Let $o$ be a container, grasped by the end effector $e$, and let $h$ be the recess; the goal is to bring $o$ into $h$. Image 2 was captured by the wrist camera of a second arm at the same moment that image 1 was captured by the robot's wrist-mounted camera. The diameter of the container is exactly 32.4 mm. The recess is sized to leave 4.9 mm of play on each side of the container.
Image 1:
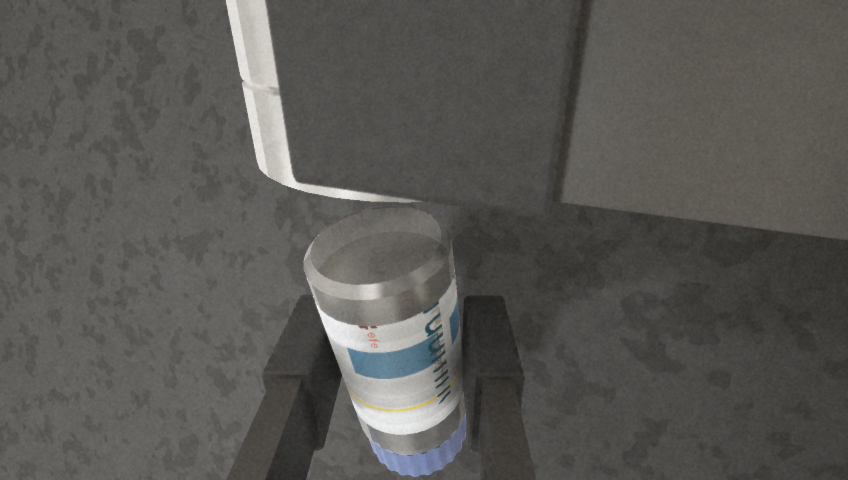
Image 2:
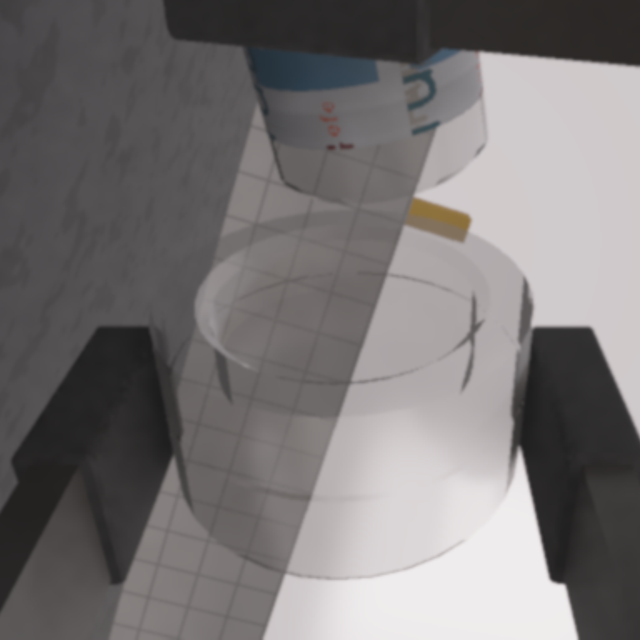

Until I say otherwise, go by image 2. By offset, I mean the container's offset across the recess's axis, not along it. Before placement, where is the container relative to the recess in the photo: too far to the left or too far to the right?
It's too far to the right.

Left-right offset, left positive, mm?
-7 mm

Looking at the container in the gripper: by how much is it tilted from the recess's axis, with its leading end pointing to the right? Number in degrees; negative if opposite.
10

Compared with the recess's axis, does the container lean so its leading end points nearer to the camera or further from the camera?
further

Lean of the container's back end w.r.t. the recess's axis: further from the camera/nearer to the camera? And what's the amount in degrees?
2° nearer

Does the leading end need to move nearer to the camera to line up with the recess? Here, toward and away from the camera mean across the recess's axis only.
yes

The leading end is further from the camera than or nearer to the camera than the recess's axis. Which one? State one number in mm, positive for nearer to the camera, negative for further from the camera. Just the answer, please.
-6
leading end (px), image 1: x=375, y=240
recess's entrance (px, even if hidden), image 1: x=413, y=145
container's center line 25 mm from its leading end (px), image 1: x=394, y=320
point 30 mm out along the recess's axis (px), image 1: x=415, y=272
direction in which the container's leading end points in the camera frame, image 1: [-0.12, -0.80, -0.58]
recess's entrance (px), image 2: x=344, y=289
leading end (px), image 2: x=384, y=159
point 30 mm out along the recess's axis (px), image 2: x=337, y=104
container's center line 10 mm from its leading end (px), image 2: x=372, y=97
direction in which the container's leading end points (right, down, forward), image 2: [0.17, 0.85, 0.50]
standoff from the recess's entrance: 19 mm
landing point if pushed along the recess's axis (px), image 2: x=385, y=269
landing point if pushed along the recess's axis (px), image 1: x=370, y=151
